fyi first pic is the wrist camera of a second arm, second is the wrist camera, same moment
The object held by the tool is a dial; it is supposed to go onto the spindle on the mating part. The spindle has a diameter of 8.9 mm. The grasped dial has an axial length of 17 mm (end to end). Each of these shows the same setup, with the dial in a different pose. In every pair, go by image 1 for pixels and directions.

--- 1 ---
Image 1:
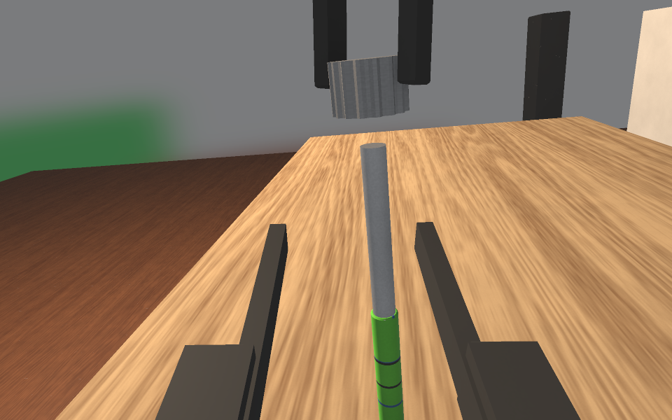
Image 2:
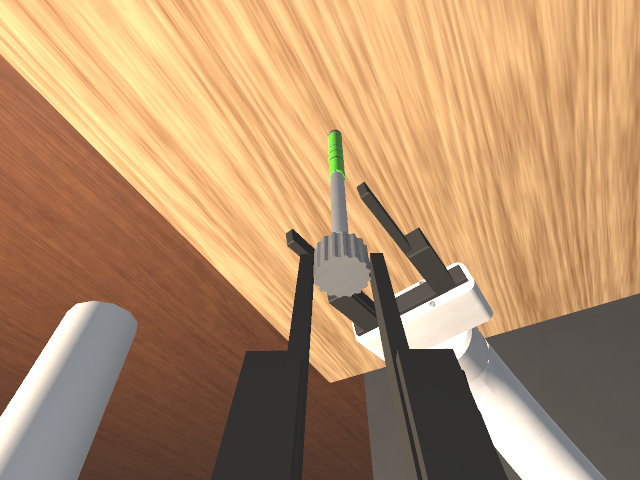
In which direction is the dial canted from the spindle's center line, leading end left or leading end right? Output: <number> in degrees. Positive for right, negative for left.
0
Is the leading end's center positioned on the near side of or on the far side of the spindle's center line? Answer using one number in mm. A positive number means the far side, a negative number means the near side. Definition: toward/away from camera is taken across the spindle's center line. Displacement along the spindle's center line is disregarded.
0.0
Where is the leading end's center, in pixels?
(370, 112)
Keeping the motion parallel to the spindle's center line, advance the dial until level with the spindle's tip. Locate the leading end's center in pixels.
(372, 145)

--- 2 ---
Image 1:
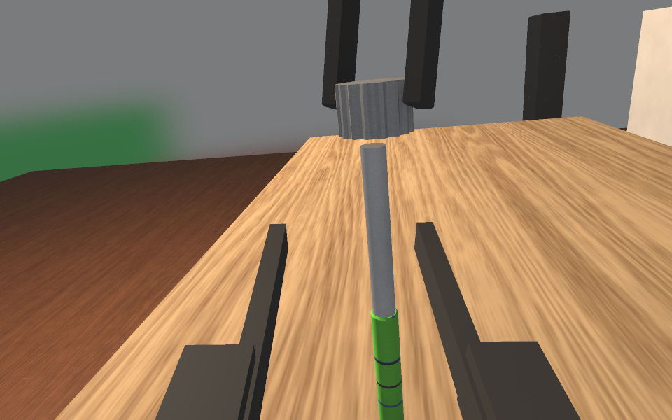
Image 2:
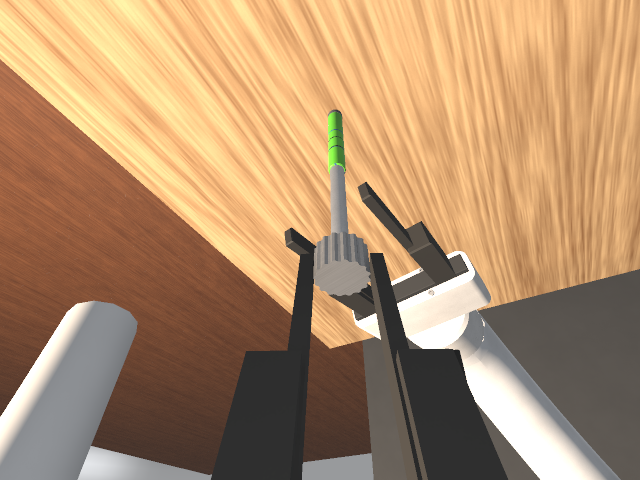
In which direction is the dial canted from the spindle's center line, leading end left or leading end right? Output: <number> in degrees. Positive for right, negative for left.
0
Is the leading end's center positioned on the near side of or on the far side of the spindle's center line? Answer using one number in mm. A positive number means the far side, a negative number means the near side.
+2.0
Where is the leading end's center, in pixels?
(376, 132)
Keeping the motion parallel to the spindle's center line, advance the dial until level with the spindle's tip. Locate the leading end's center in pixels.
(376, 143)

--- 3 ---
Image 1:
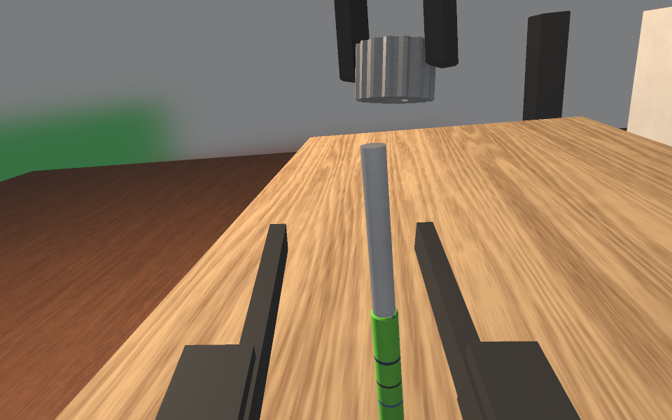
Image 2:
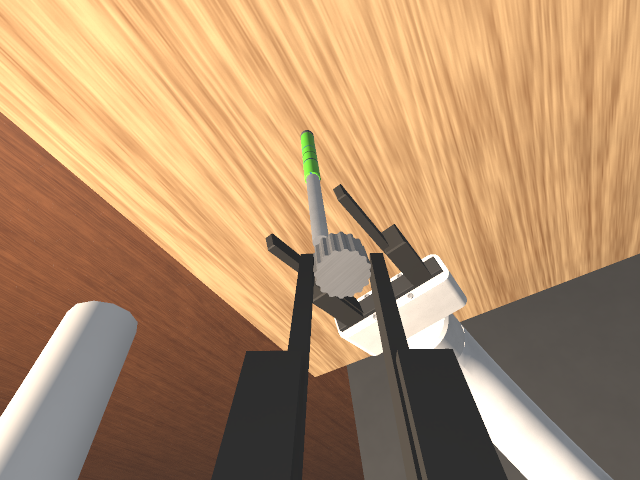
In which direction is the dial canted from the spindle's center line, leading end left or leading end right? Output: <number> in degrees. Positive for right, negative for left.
-5
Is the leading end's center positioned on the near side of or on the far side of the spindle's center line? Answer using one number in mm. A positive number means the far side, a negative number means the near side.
-1.2
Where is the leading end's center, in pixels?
(393, 100)
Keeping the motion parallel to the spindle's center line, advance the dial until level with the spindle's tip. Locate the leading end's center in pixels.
(396, 144)

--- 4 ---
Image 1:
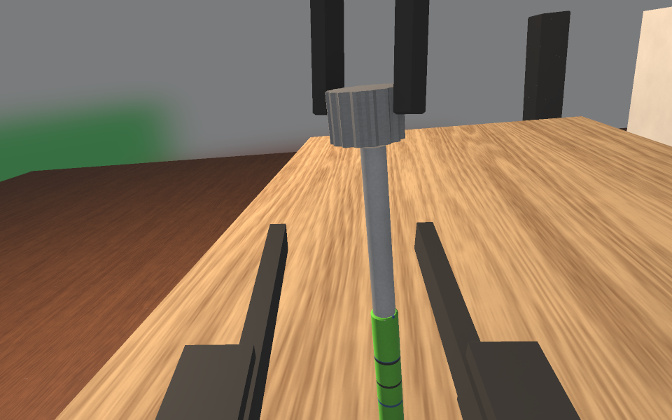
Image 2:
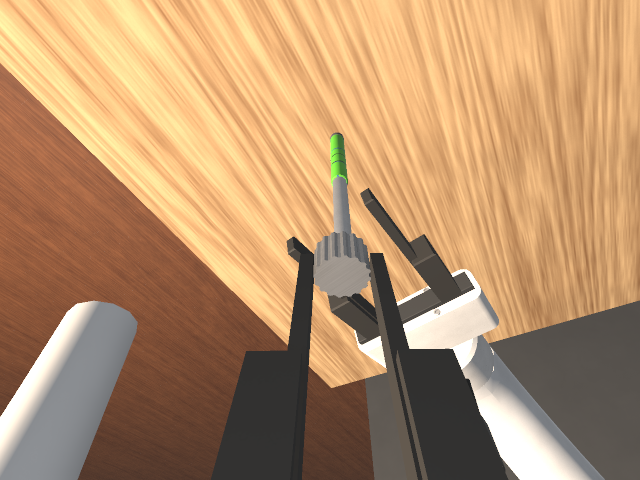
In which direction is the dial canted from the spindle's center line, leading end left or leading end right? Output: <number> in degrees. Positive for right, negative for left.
0
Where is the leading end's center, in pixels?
(367, 139)
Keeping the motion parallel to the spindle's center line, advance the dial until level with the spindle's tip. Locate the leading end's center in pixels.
(368, 145)

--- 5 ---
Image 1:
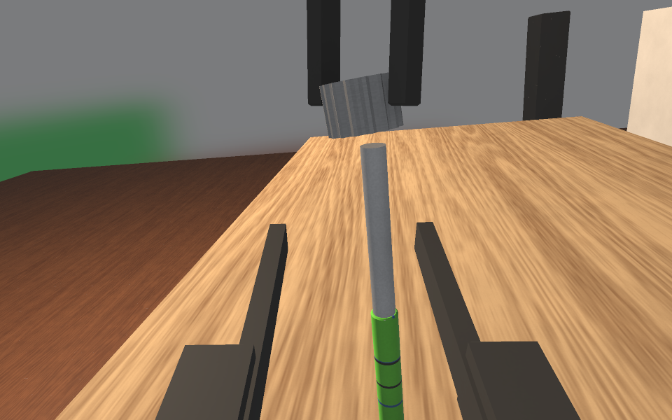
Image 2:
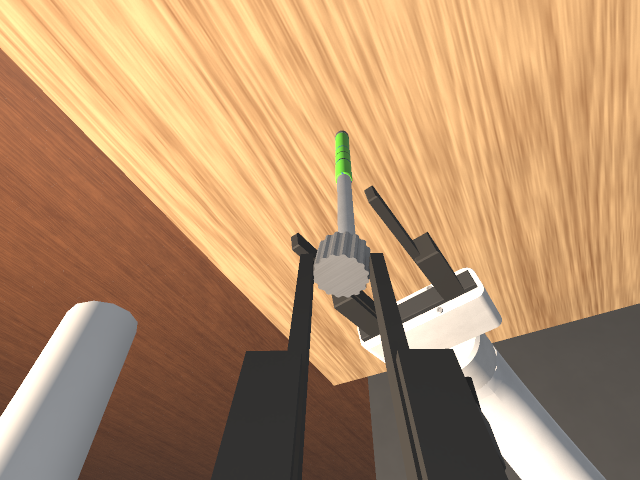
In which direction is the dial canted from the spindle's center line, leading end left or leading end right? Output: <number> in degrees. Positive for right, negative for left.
+5
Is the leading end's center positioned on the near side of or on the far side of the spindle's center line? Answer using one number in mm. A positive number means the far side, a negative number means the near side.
-0.3
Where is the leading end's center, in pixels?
(365, 131)
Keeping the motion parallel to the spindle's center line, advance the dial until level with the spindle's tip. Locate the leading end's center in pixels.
(366, 146)
